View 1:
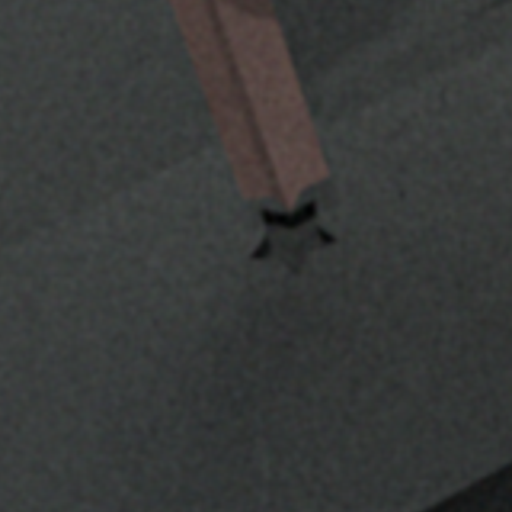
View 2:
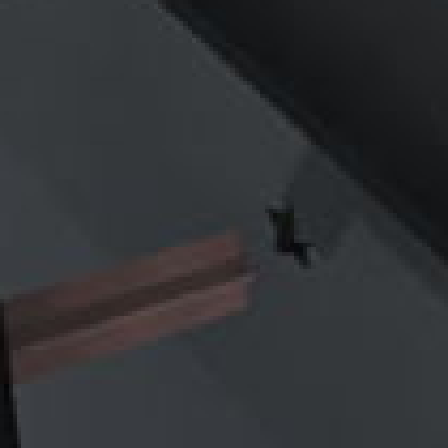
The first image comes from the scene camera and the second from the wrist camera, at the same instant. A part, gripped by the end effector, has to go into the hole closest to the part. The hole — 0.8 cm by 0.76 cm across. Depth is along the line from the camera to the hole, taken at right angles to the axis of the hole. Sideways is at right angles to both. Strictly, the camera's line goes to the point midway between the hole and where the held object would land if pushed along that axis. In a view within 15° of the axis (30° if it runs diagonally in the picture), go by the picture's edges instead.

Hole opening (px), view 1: (292, 236)
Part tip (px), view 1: (285, 178)
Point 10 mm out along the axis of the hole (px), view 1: (275, 175)
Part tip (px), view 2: (234, 267)
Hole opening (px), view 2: (291, 233)
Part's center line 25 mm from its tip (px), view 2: (20, 334)
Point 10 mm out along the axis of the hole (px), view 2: (211, 271)
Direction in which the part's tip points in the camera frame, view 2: [0.83, -0.16, 0.53]
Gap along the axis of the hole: 8.0 mm
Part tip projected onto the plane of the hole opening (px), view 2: (298, 236)
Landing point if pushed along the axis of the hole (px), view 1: (299, 227)

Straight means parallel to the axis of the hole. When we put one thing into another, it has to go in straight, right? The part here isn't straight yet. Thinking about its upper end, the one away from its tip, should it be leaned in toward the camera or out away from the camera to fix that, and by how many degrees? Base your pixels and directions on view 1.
In toward the camera, 10 degrees.

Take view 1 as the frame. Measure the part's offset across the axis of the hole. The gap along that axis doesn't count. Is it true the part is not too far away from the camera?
No

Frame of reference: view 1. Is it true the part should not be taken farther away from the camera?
Yes

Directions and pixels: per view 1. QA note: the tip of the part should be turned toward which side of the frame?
Left

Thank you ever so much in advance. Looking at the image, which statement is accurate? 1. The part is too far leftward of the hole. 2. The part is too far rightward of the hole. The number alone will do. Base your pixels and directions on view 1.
2

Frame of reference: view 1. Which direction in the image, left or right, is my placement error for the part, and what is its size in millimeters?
Right, 0.8 mm
